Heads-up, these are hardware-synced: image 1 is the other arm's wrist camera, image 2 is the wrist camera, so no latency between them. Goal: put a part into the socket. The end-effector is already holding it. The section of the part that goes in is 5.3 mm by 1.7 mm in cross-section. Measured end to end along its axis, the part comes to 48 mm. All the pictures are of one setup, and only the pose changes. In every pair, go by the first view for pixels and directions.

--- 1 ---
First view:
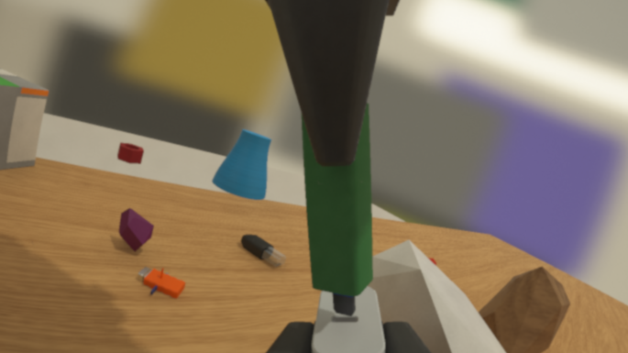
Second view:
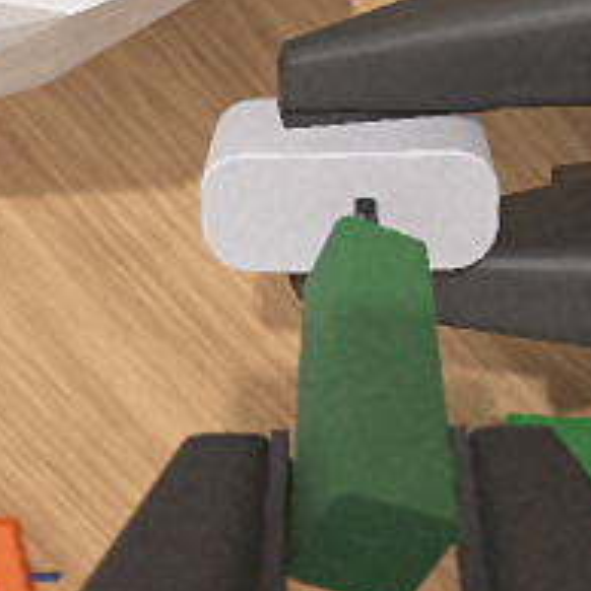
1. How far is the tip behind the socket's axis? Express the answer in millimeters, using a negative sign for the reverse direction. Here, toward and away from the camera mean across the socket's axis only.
0.2

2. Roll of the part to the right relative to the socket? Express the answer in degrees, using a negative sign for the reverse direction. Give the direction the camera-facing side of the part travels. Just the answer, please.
-25

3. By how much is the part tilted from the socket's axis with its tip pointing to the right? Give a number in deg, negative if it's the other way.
2

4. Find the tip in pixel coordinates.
[344, 313]

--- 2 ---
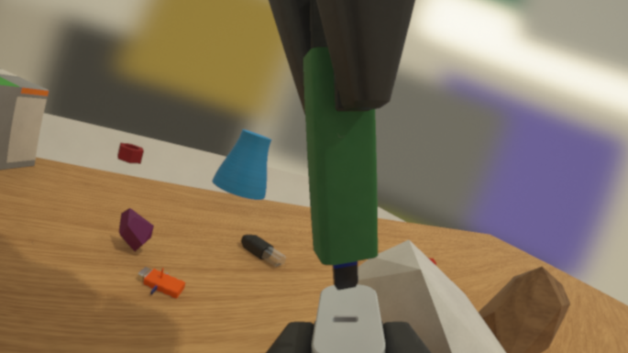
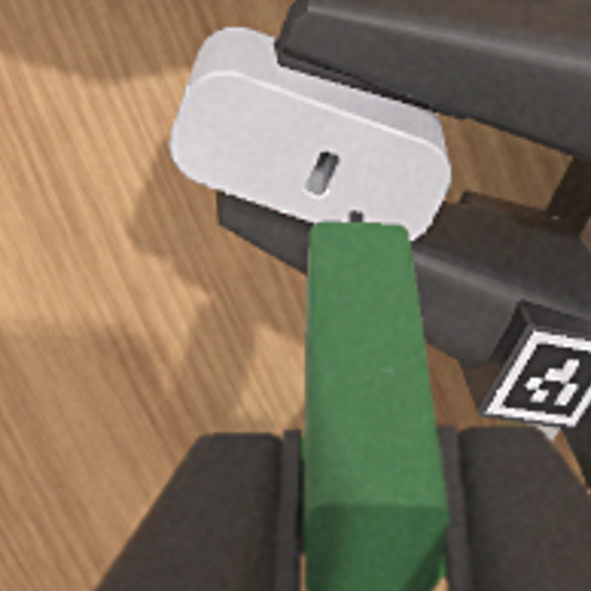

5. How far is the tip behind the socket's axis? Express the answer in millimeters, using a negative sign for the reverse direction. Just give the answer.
-3.9

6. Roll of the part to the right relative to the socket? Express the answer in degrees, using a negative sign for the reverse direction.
18

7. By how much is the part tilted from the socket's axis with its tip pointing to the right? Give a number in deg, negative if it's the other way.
2

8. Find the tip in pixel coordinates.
[346, 287]

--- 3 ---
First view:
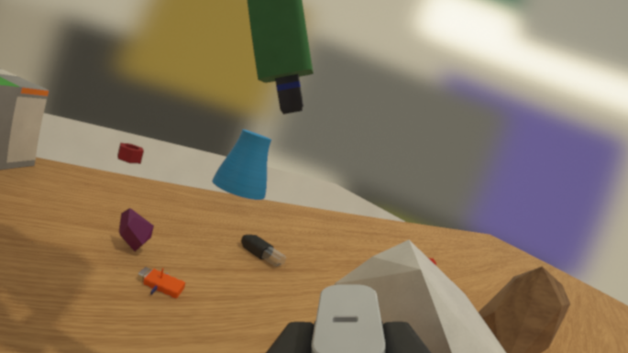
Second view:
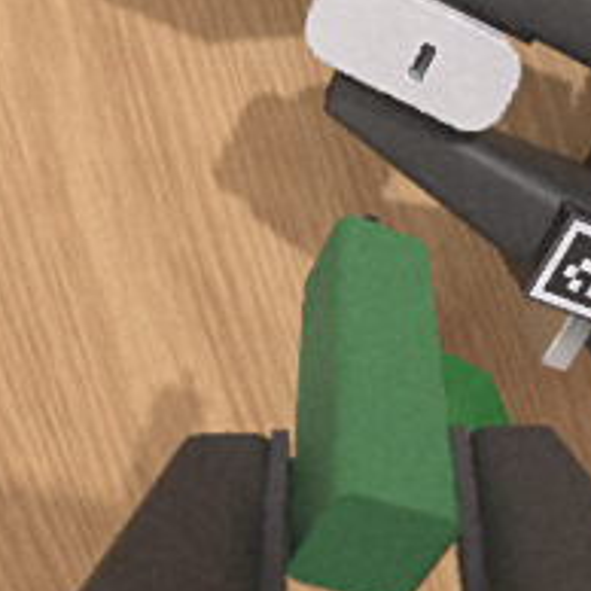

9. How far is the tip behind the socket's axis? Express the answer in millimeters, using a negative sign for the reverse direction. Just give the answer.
5.7

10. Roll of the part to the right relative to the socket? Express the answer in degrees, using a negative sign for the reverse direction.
3

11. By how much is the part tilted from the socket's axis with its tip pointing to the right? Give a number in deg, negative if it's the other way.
9

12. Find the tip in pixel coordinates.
[292, 112]

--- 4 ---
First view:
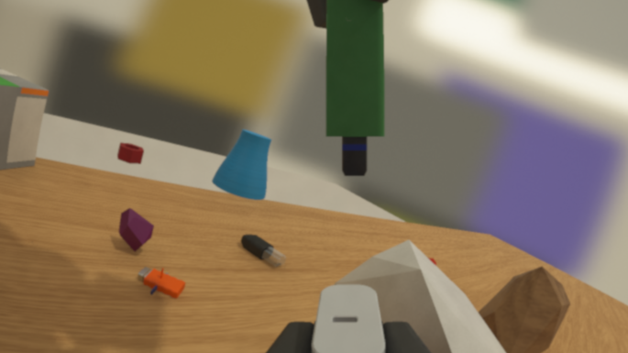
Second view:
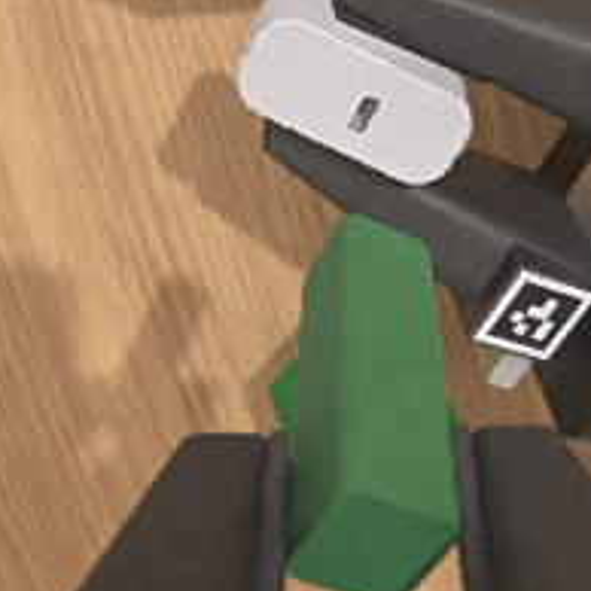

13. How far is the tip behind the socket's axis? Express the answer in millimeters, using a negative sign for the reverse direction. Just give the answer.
1.5

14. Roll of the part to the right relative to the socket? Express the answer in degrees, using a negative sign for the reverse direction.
1

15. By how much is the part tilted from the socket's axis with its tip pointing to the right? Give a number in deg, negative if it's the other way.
0

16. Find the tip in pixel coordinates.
[354, 175]

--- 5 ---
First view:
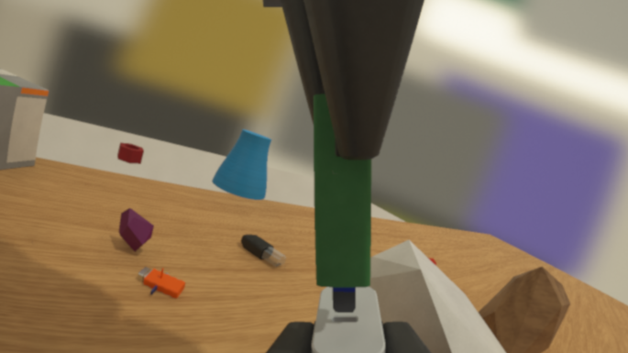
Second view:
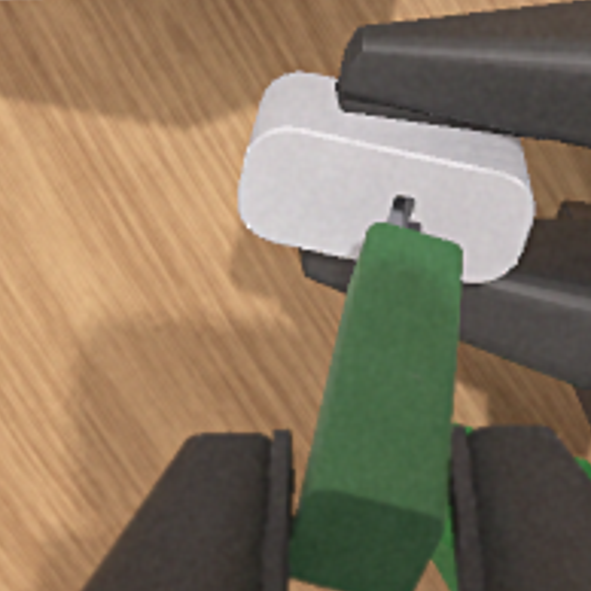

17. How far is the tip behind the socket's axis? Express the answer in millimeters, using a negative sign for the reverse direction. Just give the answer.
-1.2

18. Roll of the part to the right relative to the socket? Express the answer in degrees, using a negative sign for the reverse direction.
-2

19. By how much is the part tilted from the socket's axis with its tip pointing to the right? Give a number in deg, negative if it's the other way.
0

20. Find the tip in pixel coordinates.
[344, 311]

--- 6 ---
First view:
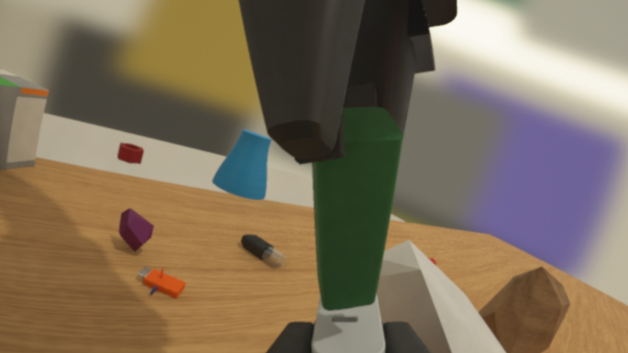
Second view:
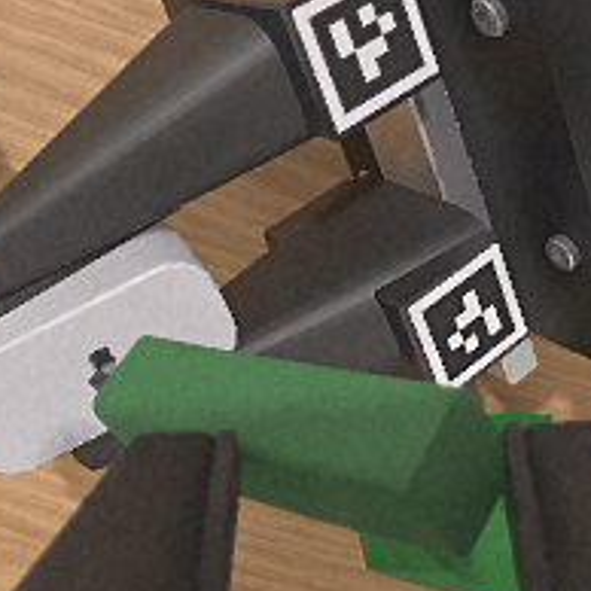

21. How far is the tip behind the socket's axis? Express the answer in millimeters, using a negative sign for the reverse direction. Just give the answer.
1.6

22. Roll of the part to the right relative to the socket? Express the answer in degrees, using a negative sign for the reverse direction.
11

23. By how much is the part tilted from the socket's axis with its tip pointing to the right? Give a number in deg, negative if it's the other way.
-2

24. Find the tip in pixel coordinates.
[344, 306]
